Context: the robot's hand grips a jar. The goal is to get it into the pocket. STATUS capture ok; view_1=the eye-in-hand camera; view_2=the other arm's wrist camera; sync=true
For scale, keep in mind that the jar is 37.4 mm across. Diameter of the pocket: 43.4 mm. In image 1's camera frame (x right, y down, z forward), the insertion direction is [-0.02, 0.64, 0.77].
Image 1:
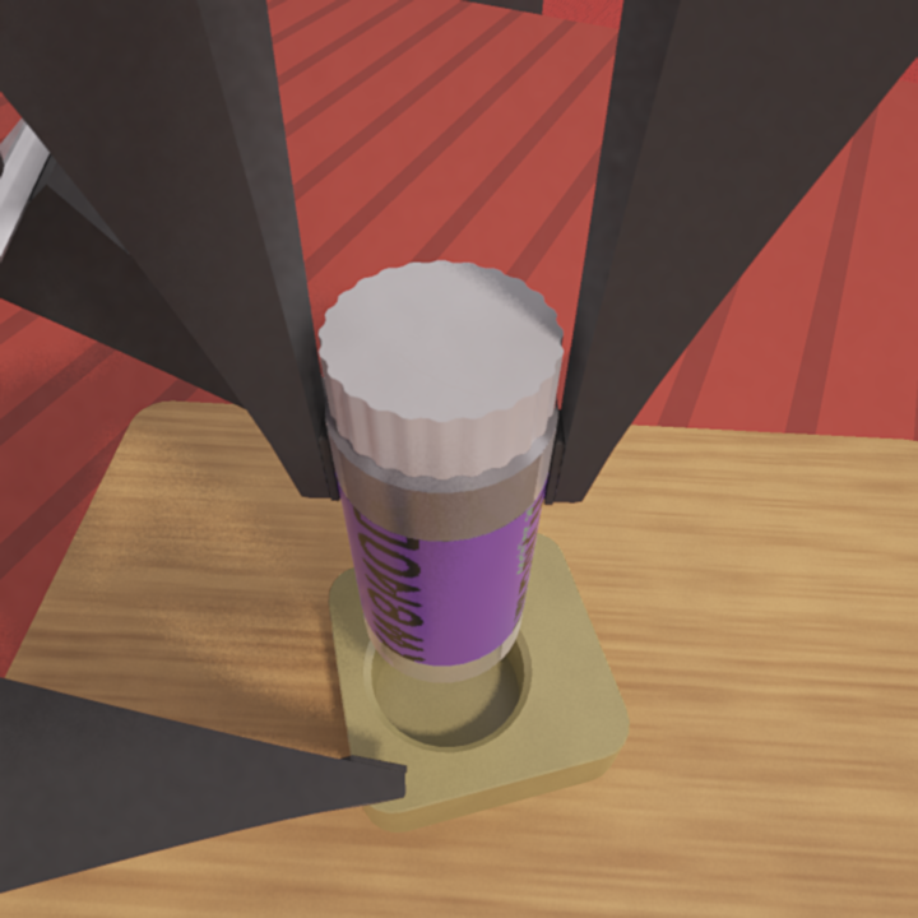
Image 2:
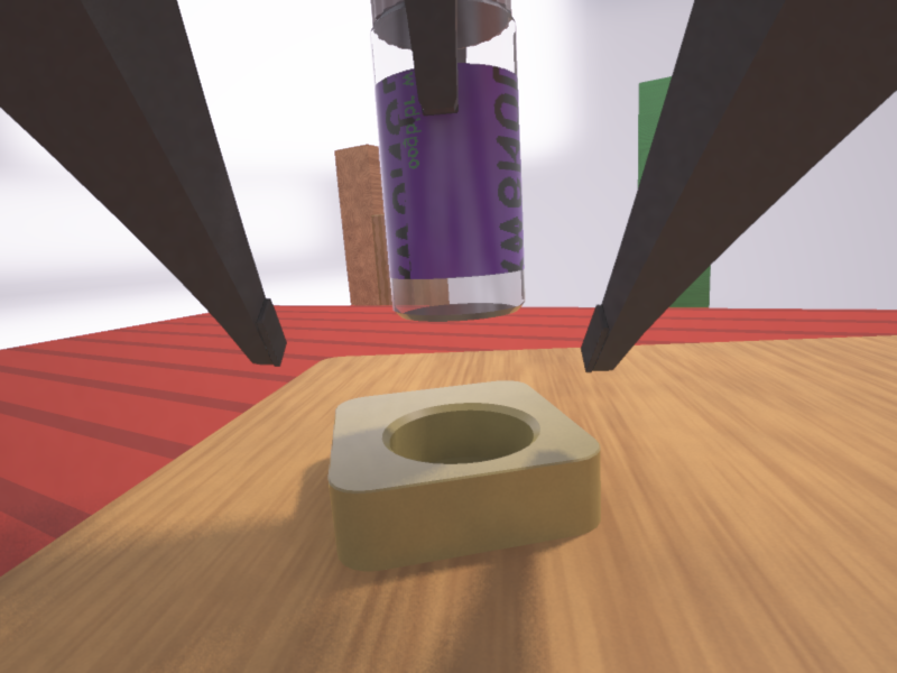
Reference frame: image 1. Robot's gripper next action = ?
It's lined up and straight, so slide it straight in.
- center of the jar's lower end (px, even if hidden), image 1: (443, 610)
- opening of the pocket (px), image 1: (447, 665)
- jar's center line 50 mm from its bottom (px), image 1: (442, 482)
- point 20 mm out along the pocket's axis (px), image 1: (448, 633)
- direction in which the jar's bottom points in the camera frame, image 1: [-0.01, 0.64, 0.77]
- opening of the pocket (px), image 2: (460, 428)
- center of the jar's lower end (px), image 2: (459, 311)
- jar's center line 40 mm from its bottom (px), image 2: (450, 163)
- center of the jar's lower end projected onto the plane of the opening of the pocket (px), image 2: (466, 430)
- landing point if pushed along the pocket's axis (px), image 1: (443, 671)
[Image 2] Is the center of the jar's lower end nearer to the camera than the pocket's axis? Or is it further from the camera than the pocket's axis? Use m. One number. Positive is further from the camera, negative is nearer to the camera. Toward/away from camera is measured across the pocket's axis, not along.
-0.001
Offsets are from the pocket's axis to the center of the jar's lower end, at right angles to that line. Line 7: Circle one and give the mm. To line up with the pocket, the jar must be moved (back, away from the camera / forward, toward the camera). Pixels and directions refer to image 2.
Back, away from the camera, 1 mm
